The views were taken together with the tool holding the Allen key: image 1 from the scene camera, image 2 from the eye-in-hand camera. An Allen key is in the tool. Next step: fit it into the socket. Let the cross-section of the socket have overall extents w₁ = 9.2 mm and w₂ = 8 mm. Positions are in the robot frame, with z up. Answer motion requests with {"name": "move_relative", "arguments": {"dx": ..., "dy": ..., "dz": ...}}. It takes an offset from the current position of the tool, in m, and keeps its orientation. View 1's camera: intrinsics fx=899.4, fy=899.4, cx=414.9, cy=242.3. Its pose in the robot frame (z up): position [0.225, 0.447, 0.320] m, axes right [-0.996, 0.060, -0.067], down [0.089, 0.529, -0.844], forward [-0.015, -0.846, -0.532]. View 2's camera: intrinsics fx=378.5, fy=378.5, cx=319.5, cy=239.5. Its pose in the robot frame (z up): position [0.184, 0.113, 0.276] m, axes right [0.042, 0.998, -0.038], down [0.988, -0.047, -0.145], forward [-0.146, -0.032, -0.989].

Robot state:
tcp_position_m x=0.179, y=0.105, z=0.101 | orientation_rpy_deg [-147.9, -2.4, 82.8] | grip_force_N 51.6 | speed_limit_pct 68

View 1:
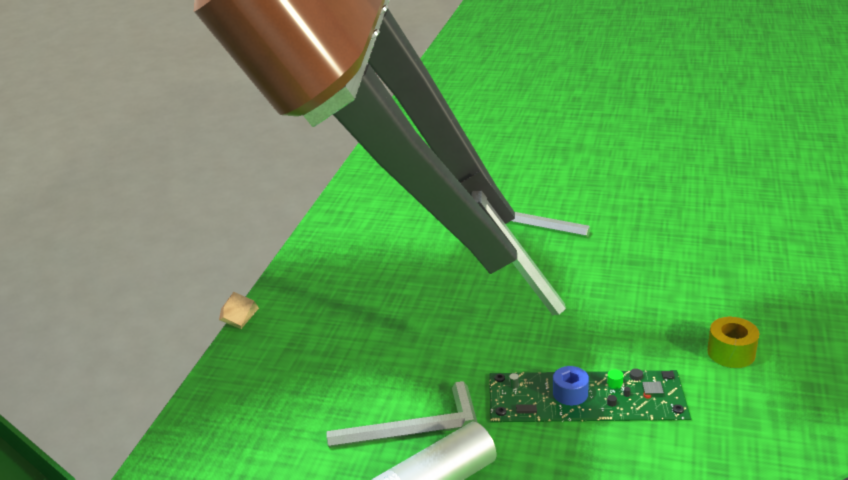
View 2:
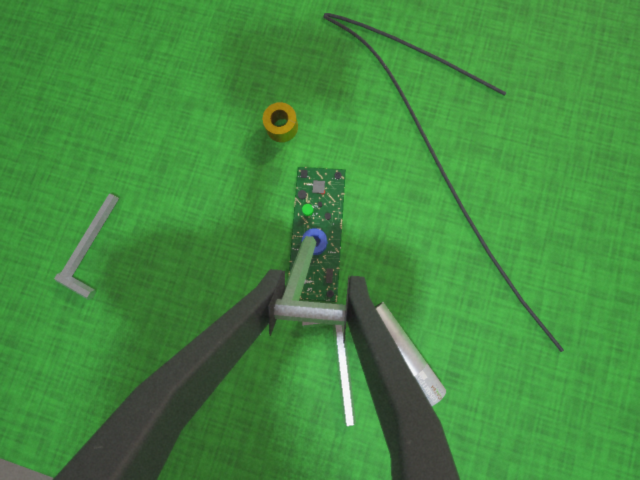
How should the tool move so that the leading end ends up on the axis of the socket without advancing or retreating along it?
{"name": "move_relative", "arguments": {"dx": -0.007, "dy": 0.001, "dz": 0.000}}
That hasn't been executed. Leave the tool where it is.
{"name": "move_relative", "arguments": {"dx": 0.000, "dy": 0.000, "dz": 0.000}}
